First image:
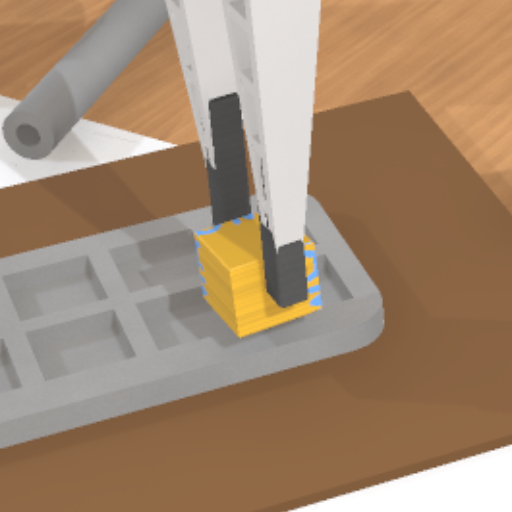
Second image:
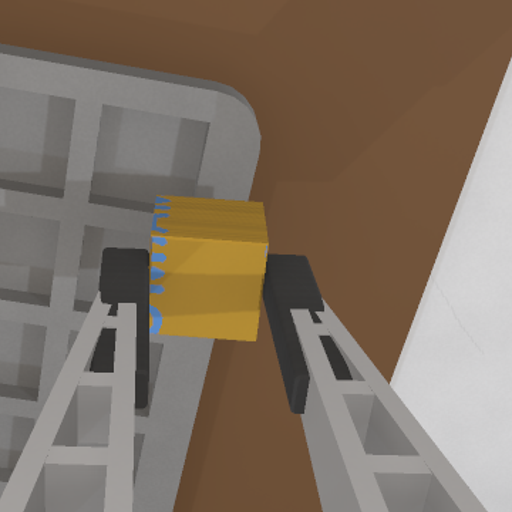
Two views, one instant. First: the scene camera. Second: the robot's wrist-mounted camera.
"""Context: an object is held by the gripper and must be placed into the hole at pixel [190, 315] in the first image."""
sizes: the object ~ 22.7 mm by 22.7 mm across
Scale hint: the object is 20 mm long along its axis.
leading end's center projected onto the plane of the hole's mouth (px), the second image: [204, 228]
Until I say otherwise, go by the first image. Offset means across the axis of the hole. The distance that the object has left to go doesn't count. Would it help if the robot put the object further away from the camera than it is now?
Yes
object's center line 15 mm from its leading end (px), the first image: [255, 254]
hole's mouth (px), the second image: [127, 276]
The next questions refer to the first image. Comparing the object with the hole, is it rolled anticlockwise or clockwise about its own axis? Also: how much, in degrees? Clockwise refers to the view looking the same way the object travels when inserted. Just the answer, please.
7 degrees anticlockwise
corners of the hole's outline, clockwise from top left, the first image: [134, 303], [220, 281], [247, 326], [158, 350]
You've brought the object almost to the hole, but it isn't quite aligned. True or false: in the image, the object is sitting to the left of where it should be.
False
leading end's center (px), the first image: [262, 304]
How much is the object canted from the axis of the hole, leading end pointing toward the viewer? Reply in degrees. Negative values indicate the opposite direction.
2
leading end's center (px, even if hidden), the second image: [205, 244]
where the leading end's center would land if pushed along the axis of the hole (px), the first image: [265, 330]
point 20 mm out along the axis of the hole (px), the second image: [123, 322]
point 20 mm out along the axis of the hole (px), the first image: [181, 249]
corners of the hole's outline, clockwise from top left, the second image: [85, 224], [185, 241], [167, 324], [72, 310]
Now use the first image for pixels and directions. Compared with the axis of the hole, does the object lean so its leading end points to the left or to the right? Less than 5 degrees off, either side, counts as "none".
none
